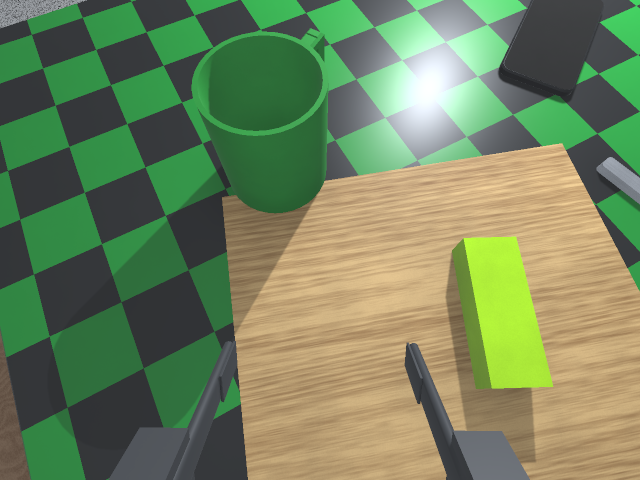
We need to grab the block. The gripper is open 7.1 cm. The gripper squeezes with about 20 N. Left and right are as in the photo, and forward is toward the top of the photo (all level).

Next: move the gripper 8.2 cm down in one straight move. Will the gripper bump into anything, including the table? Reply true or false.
false

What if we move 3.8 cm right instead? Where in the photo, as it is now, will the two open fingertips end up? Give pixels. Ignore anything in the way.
(327, 352) and (496, 353)

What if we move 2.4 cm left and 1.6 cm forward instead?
(185, 314) and (346, 315)

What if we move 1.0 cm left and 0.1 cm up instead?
(212, 352) and (381, 354)

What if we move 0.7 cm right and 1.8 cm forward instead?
(256, 309) and (417, 311)
